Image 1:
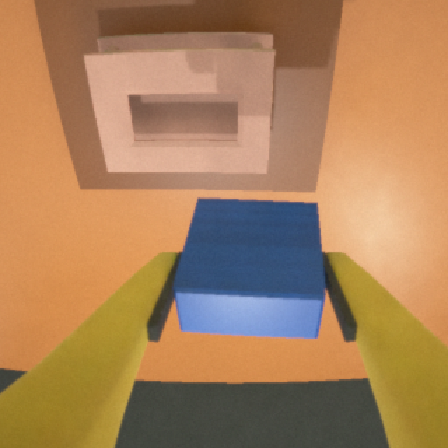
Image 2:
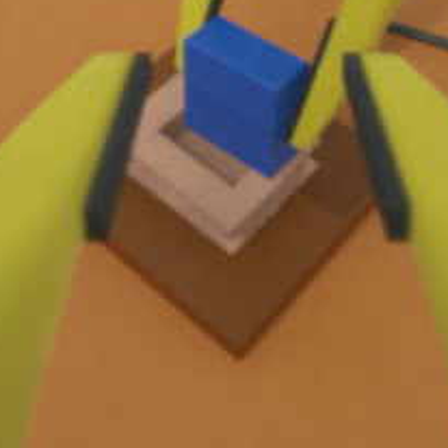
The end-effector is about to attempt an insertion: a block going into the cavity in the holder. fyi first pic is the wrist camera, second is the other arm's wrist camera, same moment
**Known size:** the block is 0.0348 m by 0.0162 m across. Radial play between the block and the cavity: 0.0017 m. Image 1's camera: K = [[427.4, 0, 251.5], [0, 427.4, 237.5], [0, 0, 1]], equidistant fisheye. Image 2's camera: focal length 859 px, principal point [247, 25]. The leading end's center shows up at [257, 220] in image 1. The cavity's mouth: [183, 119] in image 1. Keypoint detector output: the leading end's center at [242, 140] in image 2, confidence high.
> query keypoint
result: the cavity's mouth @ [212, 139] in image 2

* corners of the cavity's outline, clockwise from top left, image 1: [126, 96], [237, 95], [237, 142], [134, 142]
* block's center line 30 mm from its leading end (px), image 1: [250, 293]
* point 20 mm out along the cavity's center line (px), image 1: [174, 151]
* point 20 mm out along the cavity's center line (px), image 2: [210, 105]
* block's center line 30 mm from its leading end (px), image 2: [245, 69]
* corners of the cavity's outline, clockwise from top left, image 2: [157, 128], [192, 97], [268, 150], [233, 185]
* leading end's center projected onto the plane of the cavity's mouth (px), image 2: [242, 202]
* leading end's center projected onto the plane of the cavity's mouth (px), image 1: [256, 150]

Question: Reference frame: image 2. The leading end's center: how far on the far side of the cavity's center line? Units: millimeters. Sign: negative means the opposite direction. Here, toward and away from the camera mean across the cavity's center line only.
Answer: -27.5

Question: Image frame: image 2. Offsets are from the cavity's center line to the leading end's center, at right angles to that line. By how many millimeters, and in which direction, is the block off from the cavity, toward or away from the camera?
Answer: 27.5 mm toward the camera

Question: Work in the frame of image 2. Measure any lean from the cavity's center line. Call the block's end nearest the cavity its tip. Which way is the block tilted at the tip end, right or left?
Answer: Left

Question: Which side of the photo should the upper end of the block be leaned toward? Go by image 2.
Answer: The left.

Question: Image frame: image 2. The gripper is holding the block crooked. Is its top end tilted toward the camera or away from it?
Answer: away

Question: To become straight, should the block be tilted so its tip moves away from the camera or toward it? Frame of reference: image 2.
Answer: It should be tilted so its tip moves away from the camera.

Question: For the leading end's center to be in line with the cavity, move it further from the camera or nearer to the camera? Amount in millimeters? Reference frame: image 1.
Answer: nearer, 10.0 mm

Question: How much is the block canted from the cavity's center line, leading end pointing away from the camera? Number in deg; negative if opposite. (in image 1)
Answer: 6

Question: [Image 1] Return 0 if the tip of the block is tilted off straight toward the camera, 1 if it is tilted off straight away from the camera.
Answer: 1
